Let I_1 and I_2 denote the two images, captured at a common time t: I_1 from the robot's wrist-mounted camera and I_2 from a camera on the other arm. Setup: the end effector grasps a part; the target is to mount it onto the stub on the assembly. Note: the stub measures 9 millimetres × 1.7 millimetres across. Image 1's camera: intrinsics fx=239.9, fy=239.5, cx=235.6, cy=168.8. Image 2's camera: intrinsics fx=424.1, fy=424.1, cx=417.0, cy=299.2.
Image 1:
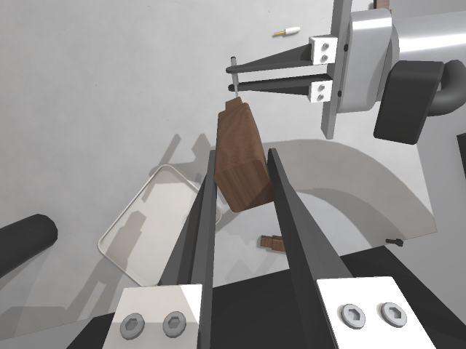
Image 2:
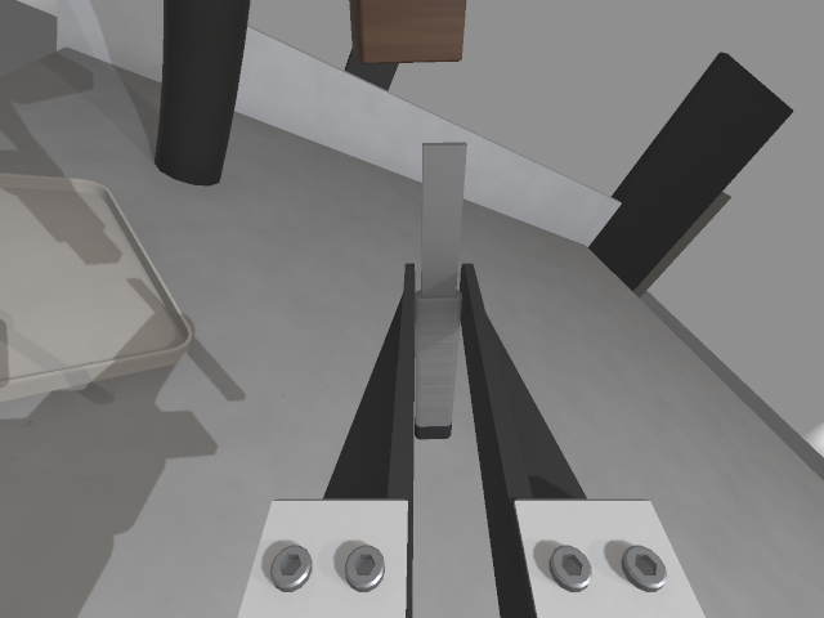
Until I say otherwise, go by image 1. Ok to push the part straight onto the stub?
No. Turn the part 14° clockwise, as seen from its rear end. Move the part 7.7 mm towards the camera. Then slide it straight on.
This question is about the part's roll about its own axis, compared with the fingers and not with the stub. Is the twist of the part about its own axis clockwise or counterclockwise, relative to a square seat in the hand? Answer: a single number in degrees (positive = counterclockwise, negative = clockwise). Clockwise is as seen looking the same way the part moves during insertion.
21
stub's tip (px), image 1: [236, 92]
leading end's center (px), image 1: [237, 111]
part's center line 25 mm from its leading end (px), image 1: [239, 126]
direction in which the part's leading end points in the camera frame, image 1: [-0.03, -0.56, 0.83]
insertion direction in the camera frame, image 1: [-0.03, -0.58, 0.82]
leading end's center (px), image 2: [406, 57]
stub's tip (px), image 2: [444, 143]
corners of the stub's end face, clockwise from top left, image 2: [422, 142], [466, 142], [467, 145], [422, 145]
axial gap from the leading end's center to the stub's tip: 15.4 mm
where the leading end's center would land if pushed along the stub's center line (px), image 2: [407, 142]
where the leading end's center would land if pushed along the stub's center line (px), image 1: [236, 103]
